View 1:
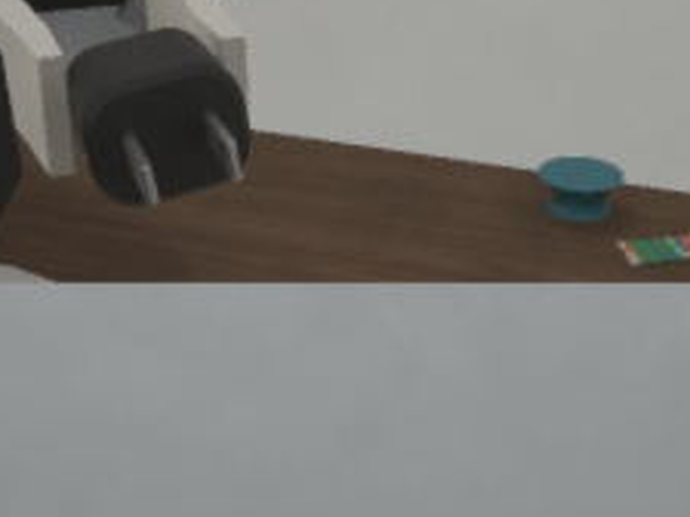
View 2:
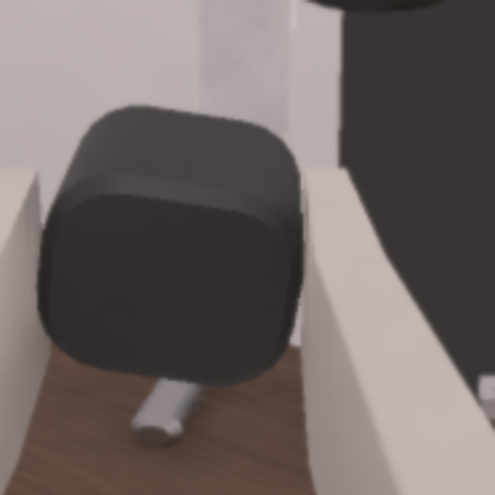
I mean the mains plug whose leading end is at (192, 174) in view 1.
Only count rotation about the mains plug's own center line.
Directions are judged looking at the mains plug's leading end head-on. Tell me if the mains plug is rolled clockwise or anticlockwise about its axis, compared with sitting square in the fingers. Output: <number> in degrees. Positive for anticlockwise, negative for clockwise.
9.0
